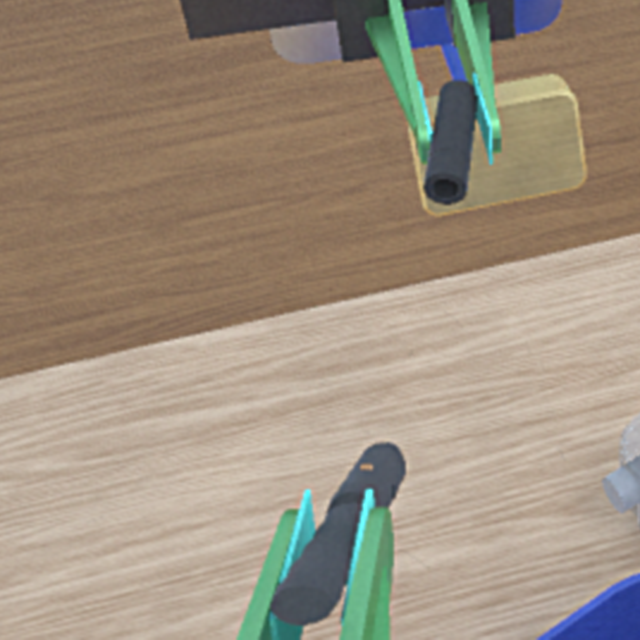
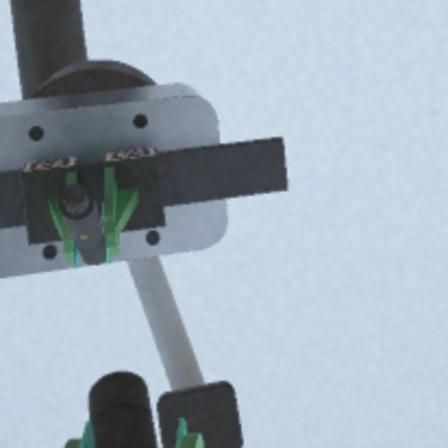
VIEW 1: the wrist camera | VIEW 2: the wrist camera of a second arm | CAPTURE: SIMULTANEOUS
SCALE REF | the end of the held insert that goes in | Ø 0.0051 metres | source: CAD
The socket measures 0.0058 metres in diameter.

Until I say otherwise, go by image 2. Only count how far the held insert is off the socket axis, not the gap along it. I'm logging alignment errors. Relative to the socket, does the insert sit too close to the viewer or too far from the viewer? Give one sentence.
It sits too close to the viewer.

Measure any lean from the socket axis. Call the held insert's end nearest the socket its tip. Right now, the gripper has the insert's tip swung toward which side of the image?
Left

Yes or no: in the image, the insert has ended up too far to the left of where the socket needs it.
Yes

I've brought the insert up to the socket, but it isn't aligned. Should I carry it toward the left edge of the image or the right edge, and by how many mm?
The right edge, 4 mm

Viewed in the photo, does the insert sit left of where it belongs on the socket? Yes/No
Yes

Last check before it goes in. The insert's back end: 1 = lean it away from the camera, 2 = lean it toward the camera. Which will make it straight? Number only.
2

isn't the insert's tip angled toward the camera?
yes

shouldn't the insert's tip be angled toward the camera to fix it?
no
